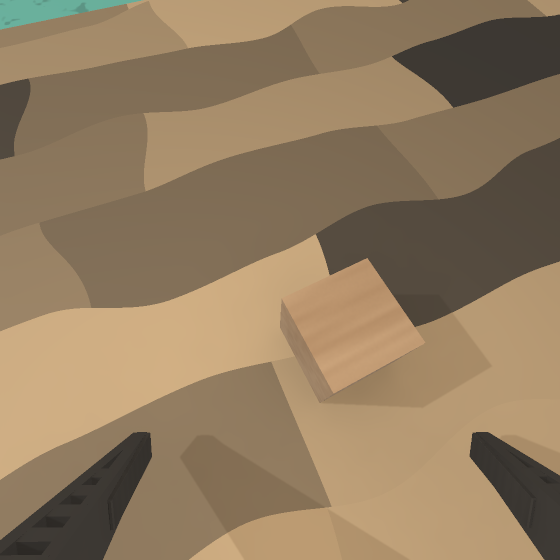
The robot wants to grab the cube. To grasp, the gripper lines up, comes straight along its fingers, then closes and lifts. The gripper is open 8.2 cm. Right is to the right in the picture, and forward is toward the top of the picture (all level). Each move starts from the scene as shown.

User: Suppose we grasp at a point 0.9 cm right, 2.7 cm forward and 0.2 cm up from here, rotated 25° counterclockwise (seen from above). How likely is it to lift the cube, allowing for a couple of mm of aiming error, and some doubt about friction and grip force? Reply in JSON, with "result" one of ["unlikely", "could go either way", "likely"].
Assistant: {"result": "likely"}

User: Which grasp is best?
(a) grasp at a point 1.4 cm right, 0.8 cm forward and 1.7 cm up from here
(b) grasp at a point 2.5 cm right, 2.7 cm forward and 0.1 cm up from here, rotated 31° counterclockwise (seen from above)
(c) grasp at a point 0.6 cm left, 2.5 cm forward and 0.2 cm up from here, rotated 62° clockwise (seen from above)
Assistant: (b)

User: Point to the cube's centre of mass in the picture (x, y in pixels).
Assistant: (342, 334)

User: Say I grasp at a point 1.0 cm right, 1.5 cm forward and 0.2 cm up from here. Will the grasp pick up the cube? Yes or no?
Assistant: No

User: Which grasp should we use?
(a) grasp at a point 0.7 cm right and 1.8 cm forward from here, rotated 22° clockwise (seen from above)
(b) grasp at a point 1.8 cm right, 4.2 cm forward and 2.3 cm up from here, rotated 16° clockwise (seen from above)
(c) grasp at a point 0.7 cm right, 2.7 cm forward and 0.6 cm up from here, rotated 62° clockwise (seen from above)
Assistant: (c)

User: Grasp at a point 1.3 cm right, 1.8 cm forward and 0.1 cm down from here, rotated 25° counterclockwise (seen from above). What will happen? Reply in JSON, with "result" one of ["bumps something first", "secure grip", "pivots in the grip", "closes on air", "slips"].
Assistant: {"result": "secure grip"}

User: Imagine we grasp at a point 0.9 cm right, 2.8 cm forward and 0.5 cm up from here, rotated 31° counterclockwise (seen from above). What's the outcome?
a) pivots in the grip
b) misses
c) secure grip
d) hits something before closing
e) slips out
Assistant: c

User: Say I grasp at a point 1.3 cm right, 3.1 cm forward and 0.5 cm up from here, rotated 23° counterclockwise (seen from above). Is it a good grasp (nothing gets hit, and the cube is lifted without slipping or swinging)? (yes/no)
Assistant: yes

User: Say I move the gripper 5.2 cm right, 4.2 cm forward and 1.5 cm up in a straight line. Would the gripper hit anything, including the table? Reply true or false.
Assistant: true
